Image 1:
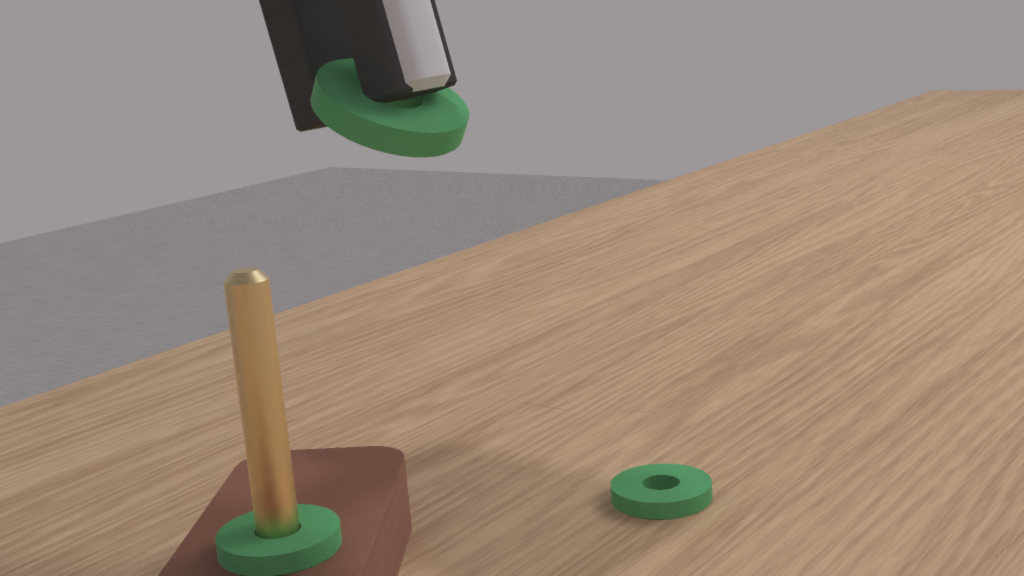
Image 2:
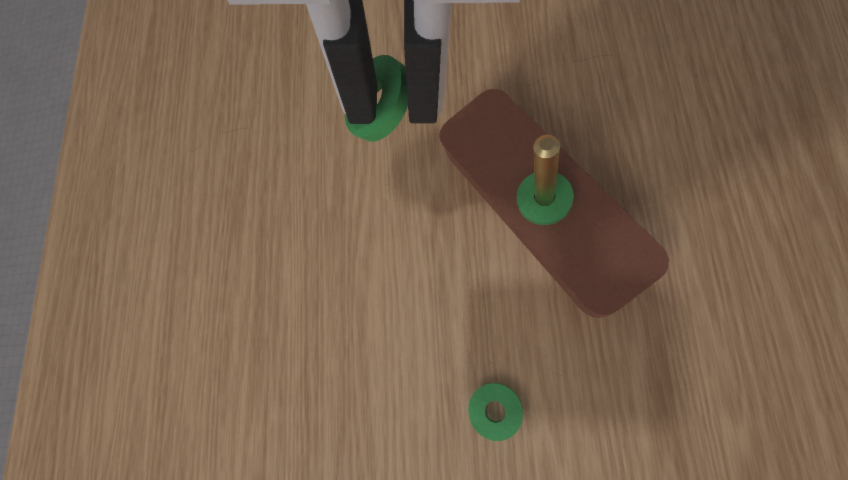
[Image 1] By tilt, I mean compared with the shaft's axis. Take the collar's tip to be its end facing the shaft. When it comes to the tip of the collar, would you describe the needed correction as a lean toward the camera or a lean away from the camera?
Toward
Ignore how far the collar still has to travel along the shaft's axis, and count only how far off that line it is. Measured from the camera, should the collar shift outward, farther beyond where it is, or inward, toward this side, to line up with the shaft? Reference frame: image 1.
Outward
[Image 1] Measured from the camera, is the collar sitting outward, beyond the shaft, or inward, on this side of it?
Inward
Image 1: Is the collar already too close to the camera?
Yes
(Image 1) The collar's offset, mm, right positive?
25.4 mm
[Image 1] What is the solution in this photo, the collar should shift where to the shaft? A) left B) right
A
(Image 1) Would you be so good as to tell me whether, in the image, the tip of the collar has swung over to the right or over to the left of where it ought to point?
It has swung 18° over to the left.
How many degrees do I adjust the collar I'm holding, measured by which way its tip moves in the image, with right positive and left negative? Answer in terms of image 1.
18°
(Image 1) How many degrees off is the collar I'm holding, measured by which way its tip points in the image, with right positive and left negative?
-18°
